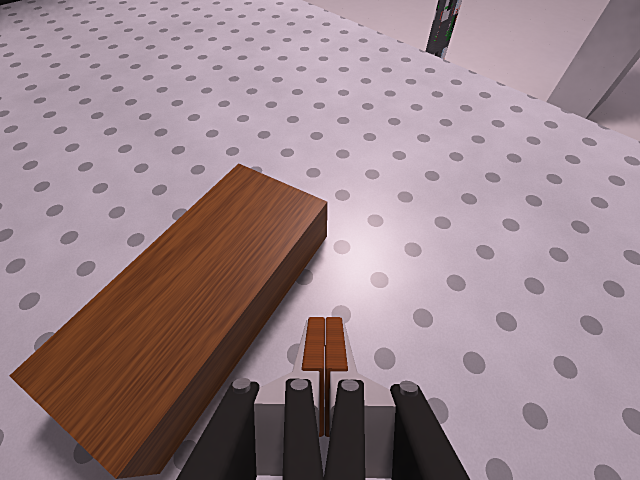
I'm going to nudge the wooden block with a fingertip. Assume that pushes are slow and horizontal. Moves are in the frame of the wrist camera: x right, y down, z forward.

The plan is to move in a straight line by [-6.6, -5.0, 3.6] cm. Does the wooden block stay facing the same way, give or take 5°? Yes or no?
No

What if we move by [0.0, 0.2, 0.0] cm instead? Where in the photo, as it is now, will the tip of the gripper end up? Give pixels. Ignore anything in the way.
[325, 349]

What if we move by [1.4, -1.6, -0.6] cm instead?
[361, 309]

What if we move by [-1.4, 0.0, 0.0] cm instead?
[292, 344]

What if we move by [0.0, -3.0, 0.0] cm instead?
[325, 270]

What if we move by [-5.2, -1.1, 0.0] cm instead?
[199, 317]
